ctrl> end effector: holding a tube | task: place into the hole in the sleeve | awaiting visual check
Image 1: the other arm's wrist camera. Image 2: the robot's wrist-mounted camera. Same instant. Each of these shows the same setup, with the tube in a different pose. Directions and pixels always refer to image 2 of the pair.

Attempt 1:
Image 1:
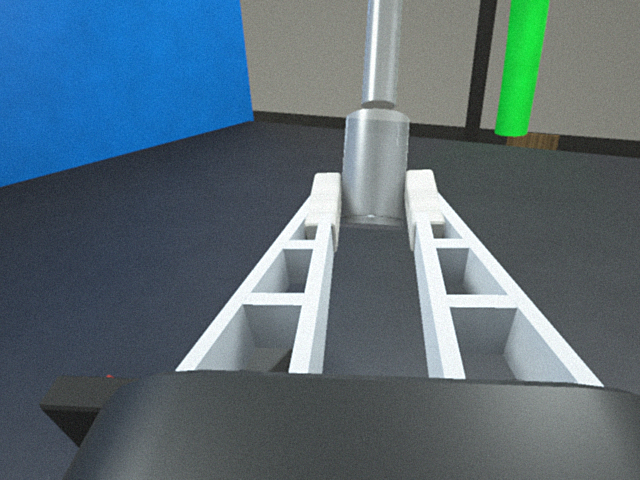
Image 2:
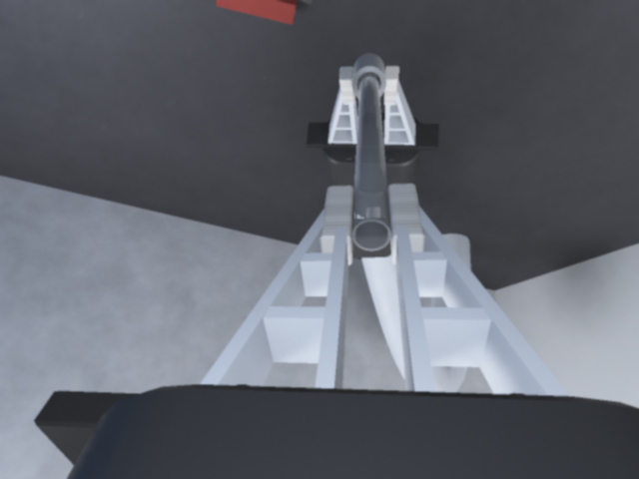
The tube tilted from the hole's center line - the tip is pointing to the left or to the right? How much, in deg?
0°

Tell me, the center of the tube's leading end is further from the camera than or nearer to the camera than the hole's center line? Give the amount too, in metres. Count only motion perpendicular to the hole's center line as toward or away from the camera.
0.000 m

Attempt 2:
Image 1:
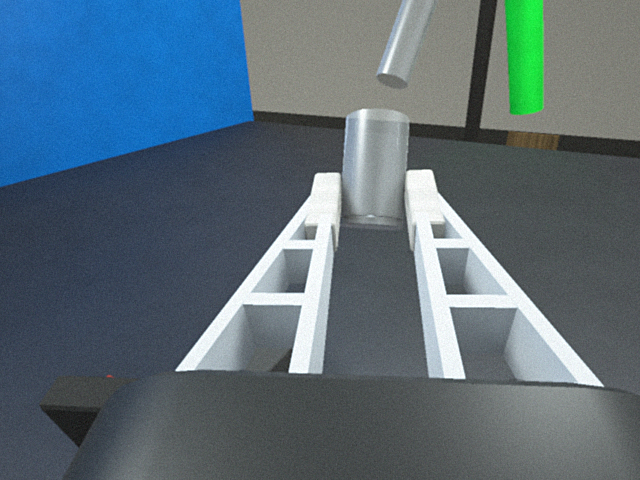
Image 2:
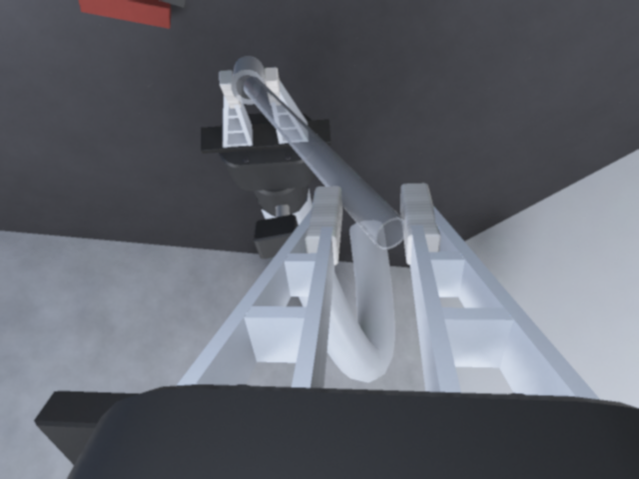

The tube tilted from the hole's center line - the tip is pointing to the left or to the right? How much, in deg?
16° left

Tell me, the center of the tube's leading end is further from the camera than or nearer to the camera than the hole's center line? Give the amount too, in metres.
0.005 m nearer

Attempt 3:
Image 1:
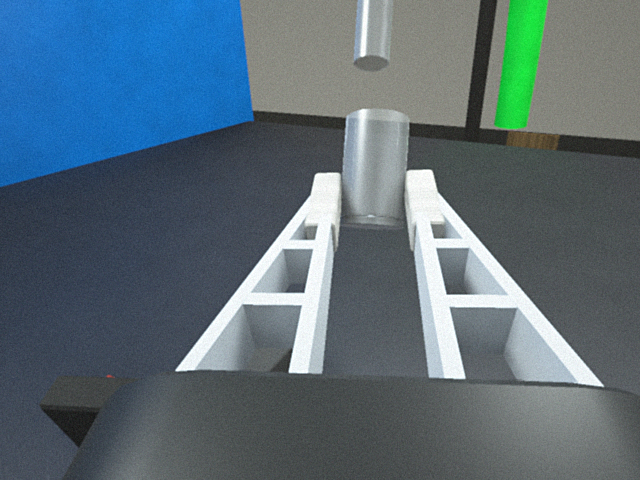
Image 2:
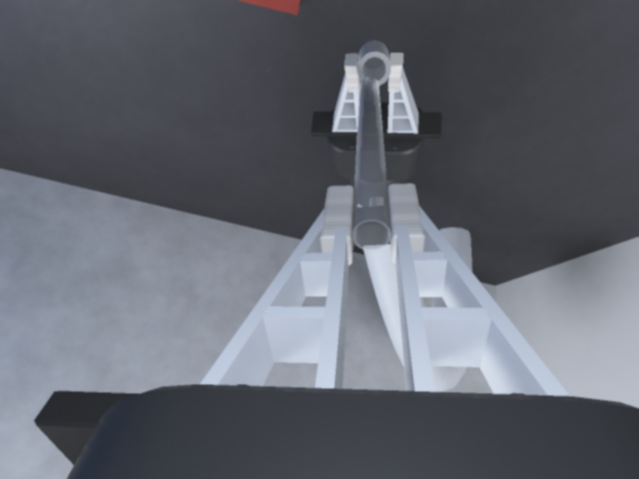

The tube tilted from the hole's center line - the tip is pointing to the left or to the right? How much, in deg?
0°

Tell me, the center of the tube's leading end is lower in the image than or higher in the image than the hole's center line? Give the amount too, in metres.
0.005 m lower

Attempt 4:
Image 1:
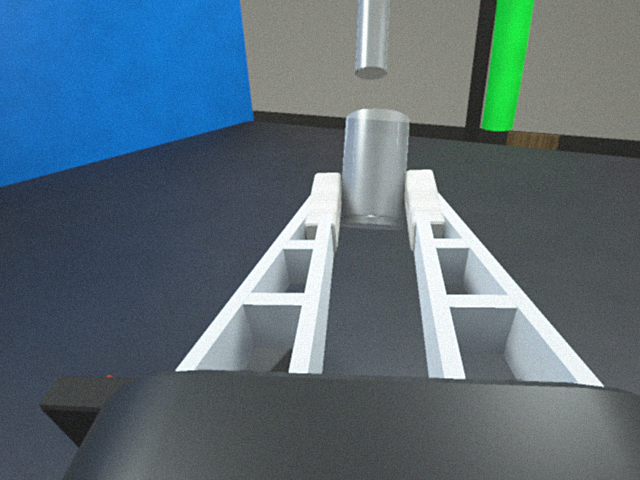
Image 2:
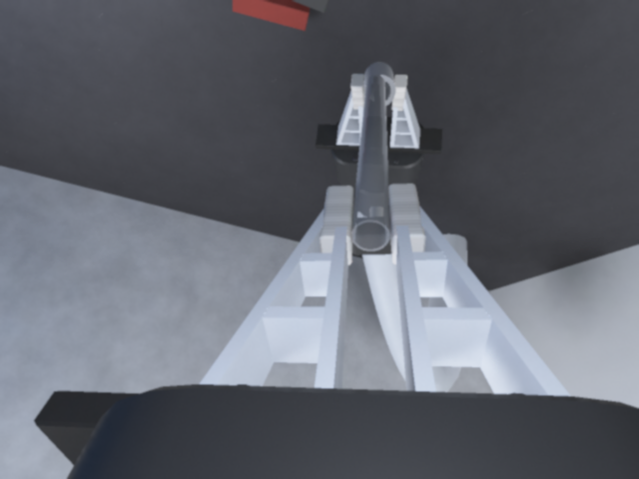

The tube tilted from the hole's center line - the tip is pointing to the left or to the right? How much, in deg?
1° right

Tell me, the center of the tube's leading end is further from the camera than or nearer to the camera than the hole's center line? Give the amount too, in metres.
0.010 m nearer
